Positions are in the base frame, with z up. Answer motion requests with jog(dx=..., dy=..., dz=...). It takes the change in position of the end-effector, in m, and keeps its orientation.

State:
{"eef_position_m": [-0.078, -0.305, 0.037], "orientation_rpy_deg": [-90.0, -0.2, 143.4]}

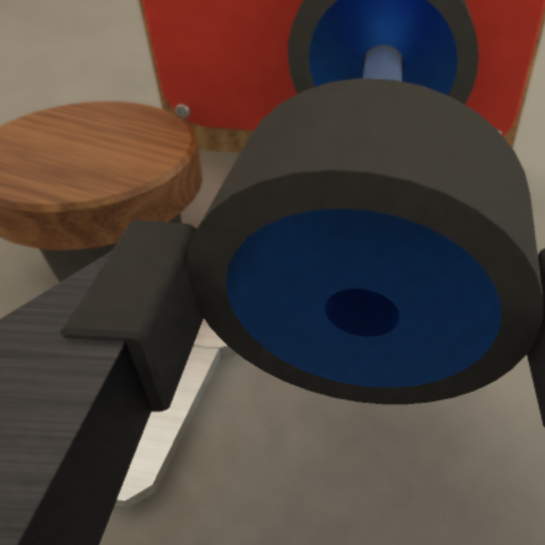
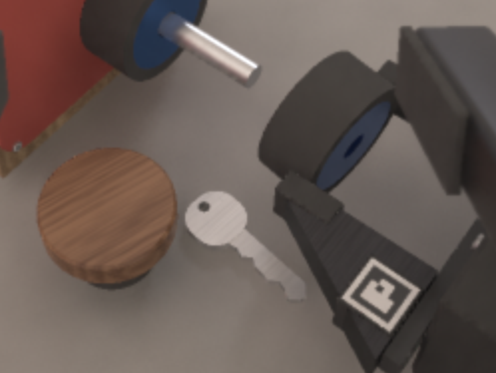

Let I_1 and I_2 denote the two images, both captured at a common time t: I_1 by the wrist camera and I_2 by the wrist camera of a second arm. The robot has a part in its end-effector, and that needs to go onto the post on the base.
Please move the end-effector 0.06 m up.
jog(dx=0.000, dy=0.000, dz=0.060)

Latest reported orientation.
[-90.0, -0.2, 143.4]
